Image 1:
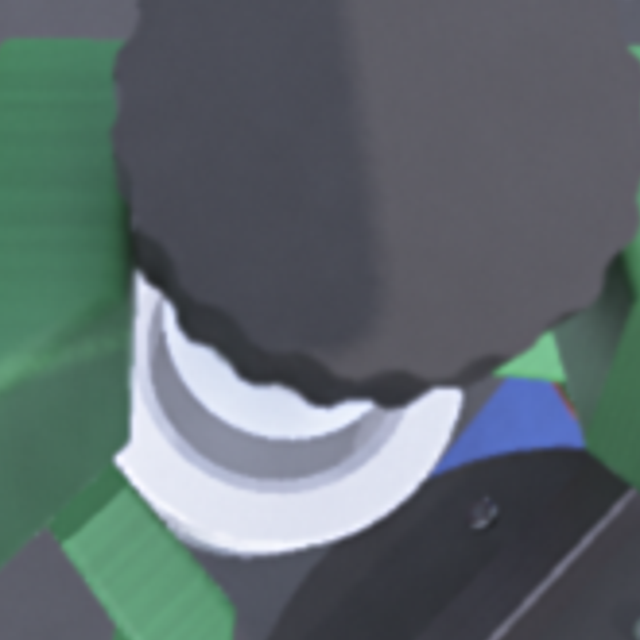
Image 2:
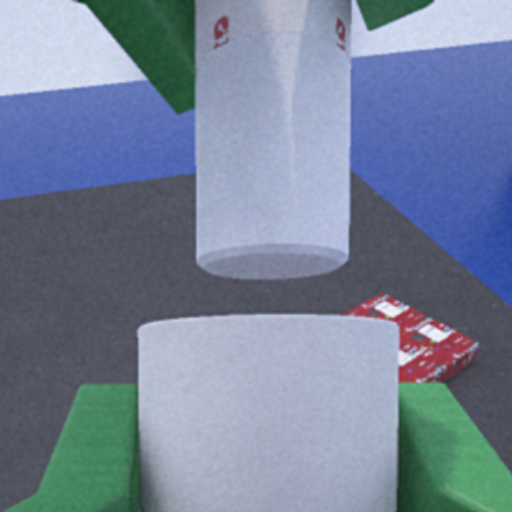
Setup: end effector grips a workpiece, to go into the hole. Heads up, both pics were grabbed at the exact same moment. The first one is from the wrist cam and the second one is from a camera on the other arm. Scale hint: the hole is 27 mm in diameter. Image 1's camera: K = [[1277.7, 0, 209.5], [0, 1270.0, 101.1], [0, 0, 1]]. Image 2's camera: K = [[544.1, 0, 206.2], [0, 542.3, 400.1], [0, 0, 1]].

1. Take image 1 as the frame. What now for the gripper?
Move the workpiece 1 mm down in the image. Then guide it straight in.
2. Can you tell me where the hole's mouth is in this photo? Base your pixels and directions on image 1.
(275, 346)
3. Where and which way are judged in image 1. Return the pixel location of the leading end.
(285, 315)
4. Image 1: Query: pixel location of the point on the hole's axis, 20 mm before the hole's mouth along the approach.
(293, 308)
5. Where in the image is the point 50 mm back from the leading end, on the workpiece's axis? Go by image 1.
(358, 159)
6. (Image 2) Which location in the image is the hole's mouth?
(265, 328)
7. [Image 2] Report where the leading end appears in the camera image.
(271, 267)
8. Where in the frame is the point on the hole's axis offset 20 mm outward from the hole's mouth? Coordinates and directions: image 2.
(265, 199)
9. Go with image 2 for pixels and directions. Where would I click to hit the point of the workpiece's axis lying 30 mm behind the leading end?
(272, 73)
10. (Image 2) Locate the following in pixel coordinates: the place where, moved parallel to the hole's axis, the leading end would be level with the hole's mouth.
(271, 328)
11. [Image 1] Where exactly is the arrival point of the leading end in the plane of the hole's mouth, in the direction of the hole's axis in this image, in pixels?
(277, 333)
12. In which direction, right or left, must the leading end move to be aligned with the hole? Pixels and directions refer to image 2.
Left
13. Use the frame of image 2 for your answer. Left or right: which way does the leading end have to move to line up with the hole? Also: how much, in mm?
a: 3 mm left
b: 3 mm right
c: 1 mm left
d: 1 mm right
c
